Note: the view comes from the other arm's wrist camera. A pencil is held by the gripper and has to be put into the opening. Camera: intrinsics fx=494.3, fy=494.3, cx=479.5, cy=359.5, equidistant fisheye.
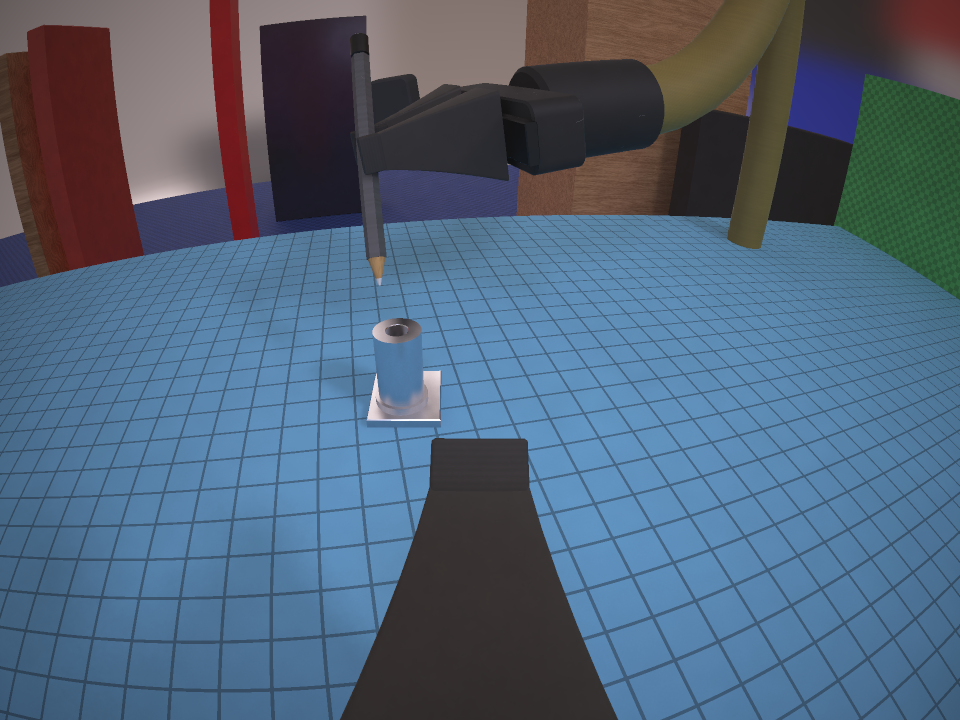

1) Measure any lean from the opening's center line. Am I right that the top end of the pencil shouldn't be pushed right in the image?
No

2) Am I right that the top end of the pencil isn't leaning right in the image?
Yes

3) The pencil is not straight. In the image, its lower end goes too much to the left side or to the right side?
right

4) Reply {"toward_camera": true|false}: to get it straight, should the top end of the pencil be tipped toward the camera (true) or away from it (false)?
{"toward_camera": true}

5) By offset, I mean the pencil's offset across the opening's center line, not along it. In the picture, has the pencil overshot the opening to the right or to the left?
It has overshot to the left.

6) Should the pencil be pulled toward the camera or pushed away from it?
pulled

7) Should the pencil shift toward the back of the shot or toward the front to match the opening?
Toward the front

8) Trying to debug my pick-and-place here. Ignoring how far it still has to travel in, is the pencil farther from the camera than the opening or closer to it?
Farther
